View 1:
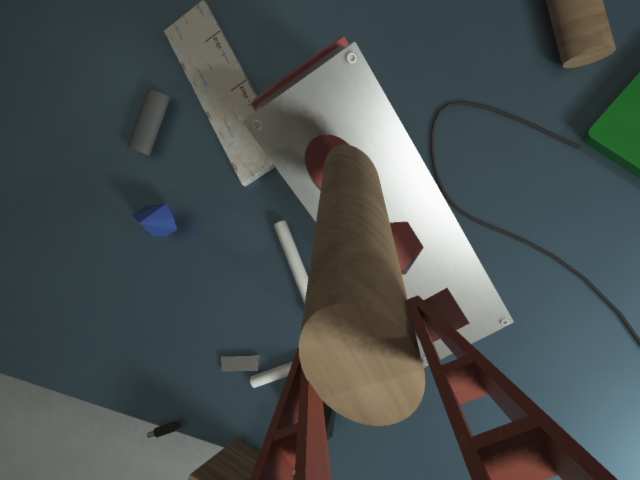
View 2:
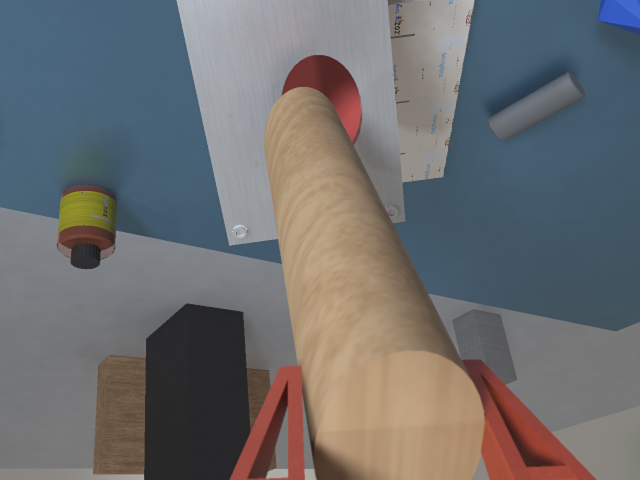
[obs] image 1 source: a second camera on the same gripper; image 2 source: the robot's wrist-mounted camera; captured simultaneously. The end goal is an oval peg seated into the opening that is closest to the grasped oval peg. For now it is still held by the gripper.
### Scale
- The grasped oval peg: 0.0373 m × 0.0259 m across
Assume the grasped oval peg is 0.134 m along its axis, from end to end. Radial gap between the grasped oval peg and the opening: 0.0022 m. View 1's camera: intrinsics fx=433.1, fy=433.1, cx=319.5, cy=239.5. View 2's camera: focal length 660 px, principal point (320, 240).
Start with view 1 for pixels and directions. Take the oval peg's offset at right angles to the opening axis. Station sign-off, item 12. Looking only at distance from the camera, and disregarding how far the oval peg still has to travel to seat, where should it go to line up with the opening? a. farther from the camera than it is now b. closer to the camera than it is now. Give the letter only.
a
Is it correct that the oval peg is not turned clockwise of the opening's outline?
No
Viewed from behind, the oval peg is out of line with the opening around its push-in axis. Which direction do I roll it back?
Counterclockwise
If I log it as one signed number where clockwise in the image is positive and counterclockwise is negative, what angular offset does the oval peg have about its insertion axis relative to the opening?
7°
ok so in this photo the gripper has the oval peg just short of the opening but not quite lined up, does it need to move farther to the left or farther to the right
farther to the left
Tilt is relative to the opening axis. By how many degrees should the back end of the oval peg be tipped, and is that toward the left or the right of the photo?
5°, toward the right.
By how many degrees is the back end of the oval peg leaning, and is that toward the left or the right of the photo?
5°, toward the left.
